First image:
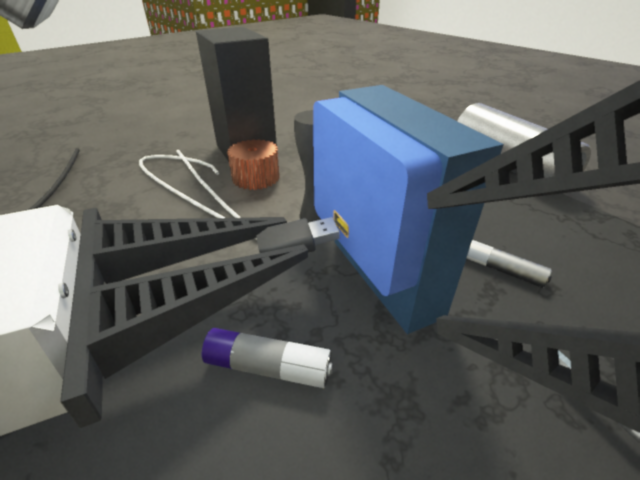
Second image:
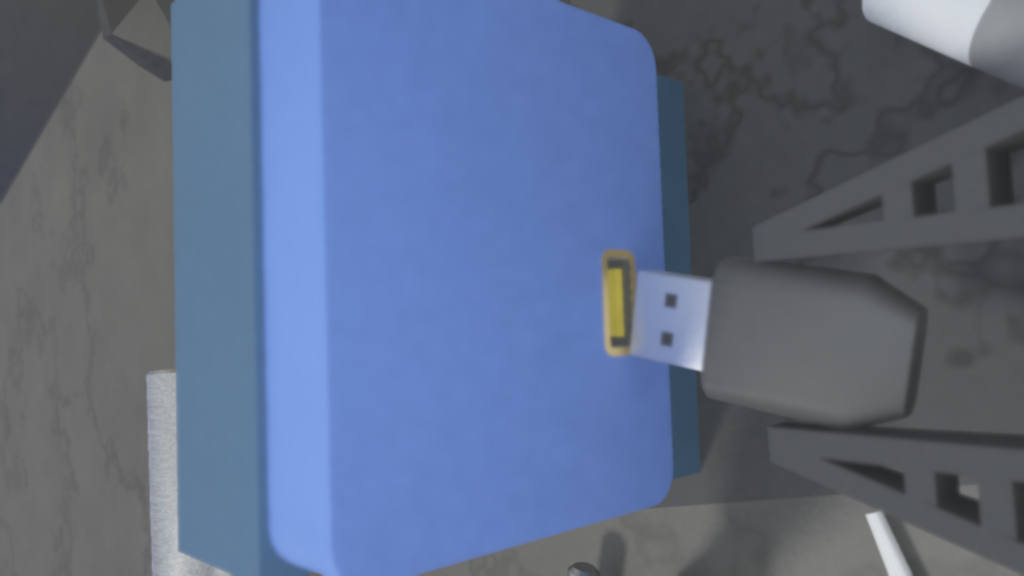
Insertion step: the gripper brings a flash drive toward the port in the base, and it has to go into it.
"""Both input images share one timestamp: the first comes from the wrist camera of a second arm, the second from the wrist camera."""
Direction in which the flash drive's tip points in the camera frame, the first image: [0.96, -0.24, 0.10]
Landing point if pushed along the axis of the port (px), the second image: (632, 312)
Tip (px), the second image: (640, 312)
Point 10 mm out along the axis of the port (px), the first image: (320, 229)
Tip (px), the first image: (336, 227)
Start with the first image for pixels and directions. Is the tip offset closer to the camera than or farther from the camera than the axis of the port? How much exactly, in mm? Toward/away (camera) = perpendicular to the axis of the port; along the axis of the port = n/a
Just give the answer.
2.8 mm farther
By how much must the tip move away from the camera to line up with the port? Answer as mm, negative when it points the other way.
-2.8
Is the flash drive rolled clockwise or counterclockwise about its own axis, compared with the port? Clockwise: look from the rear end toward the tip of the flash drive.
Counterclockwise
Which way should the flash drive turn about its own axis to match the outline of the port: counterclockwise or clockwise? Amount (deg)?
3 degrees clockwise
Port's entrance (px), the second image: (620, 302)
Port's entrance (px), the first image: (340, 223)
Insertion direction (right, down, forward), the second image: [-0.69, 0.06, 0.72]
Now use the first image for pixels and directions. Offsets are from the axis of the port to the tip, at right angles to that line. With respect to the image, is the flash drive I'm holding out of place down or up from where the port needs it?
down
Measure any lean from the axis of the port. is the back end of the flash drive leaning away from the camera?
yes
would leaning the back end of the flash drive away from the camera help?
no
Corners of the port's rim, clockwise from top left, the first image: (334, 211), (347, 226), (347, 236), (334, 221)
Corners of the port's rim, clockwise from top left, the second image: (606, 256), (629, 258), (633, 346), (610, 348)
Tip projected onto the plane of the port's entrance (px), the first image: (339, 226)
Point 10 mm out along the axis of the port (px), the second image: (679, 298)
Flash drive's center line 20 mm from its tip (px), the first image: (293, 238)
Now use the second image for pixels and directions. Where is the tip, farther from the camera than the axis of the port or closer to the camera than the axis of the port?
Farther
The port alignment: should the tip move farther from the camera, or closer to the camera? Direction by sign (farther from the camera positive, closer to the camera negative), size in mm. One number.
-2.6
